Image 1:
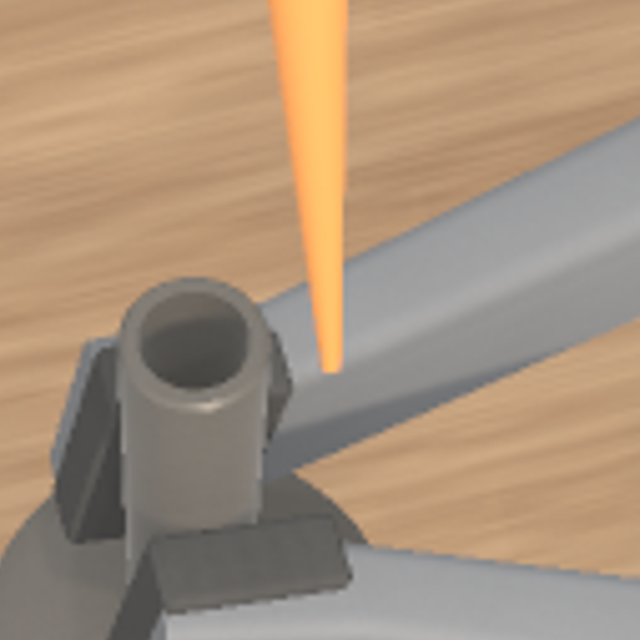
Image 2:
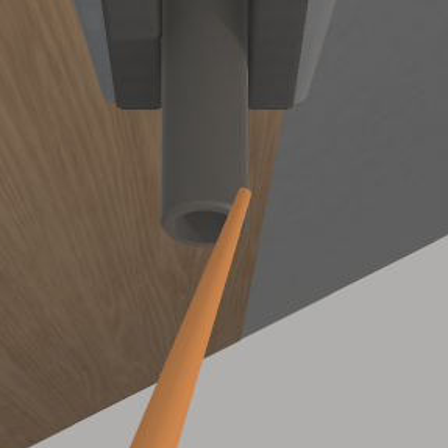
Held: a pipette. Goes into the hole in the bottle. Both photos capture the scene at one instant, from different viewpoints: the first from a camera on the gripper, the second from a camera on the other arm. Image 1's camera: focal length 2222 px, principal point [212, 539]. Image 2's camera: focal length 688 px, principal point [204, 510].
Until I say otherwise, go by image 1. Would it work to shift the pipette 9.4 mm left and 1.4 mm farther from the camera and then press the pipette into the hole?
Not yet. Swing the pipette's tail end 7.1 degrees right and 17.9 degrees closer to the camera, pivoting on its tip. Then make that move, and slide it straight in.
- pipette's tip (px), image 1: [331, 365]
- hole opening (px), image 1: [194, 340]
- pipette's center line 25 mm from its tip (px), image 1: [310, 58]
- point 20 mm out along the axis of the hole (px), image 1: [196, 176]
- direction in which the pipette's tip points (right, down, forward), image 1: [0.09, 0.68, 0.73]
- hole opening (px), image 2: [204, 227]
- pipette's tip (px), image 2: [245, 191]
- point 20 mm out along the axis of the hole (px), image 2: [204, 391]
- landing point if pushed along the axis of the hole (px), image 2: [245, 187]
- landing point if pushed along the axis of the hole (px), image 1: [330, 368]

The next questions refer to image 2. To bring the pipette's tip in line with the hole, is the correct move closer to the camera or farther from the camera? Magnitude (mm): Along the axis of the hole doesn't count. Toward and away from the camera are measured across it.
farther, 8.4 mm
